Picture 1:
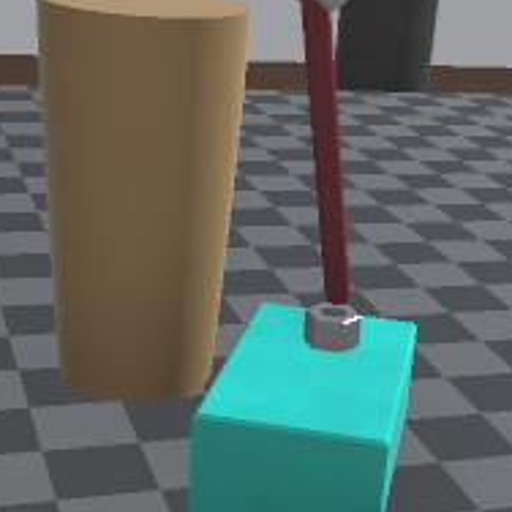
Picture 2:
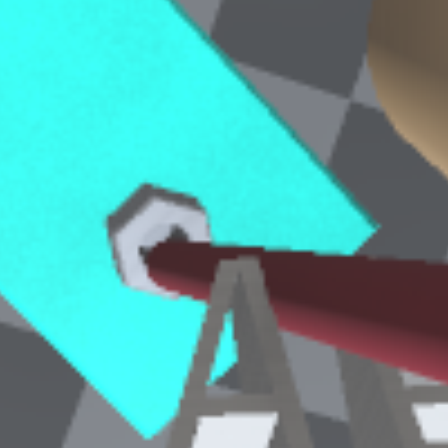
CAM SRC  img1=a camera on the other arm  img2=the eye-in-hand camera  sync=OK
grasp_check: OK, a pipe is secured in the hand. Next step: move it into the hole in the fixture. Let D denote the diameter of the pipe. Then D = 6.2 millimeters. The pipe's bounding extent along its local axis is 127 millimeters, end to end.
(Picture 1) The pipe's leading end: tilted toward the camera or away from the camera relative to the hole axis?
Away

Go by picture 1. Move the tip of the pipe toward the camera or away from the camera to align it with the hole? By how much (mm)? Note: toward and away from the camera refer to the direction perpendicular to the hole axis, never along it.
Toward, 0.7 mm

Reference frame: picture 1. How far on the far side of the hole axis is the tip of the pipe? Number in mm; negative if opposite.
0.7

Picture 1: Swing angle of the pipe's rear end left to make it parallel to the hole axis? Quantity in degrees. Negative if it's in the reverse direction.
-9

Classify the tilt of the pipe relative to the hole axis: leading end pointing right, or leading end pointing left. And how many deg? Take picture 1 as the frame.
Right, 9 deg

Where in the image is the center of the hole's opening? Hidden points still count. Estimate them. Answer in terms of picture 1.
(333, 312)

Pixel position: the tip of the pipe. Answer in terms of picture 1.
(338, 298)

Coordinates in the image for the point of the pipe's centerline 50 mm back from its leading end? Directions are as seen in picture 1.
(323, 104)

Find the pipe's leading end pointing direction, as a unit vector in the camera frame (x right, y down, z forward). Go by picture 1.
[0.07, 0.83, 0.56]

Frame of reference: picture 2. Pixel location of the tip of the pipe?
(170, 264)

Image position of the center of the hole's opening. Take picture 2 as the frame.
(165, 249)

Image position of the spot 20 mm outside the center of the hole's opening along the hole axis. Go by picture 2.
(195, 293)

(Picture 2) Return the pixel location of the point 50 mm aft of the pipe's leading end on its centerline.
(241, 279)

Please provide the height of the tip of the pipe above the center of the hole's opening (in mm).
3.5 mm

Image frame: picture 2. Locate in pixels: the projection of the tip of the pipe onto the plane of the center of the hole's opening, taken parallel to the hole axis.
(165, 257)

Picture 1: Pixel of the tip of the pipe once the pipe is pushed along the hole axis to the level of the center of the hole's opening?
(336, 311)
